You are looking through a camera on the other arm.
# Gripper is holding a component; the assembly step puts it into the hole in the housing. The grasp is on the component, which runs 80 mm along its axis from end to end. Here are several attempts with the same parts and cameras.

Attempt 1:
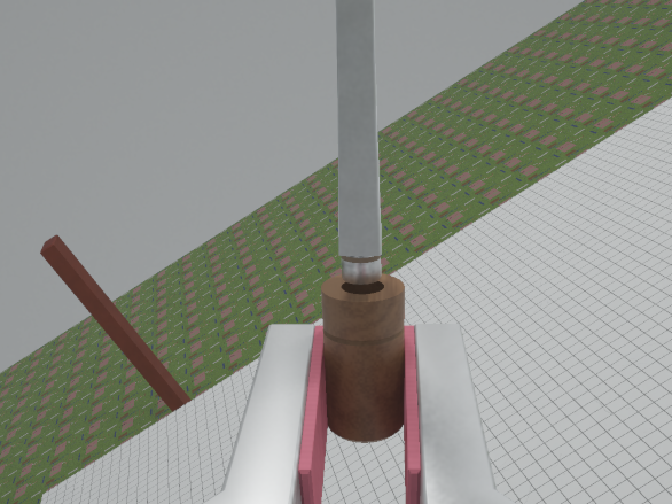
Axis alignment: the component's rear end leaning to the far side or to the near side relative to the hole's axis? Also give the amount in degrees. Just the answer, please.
0°
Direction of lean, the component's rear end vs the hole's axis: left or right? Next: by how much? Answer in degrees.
0°
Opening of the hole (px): (362, 286)

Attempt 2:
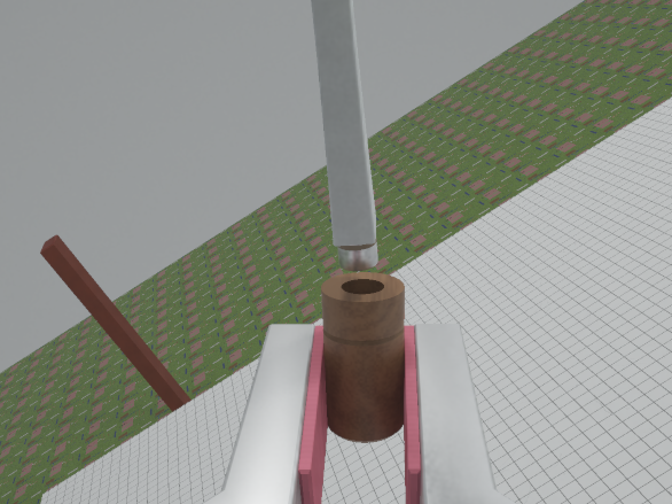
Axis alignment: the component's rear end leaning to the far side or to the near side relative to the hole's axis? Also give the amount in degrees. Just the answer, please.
5° to the near side
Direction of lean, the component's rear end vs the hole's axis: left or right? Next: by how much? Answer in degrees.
4° left
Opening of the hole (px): (362, 286)

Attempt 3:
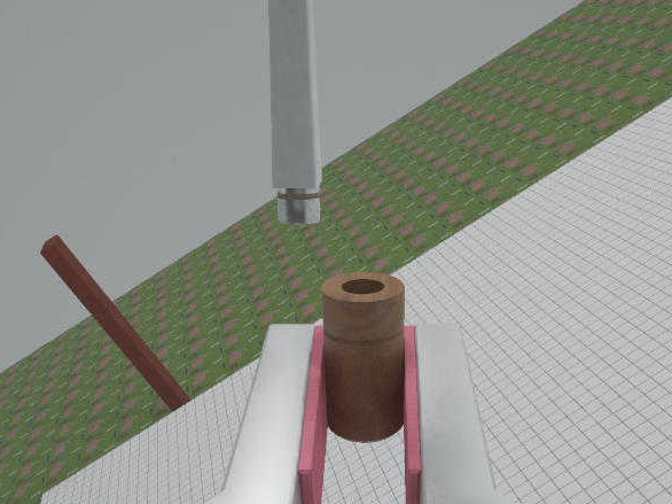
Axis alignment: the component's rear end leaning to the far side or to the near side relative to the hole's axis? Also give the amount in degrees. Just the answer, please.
7° to the far side
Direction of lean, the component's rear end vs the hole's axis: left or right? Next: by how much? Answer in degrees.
1° right
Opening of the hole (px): (362, 286)
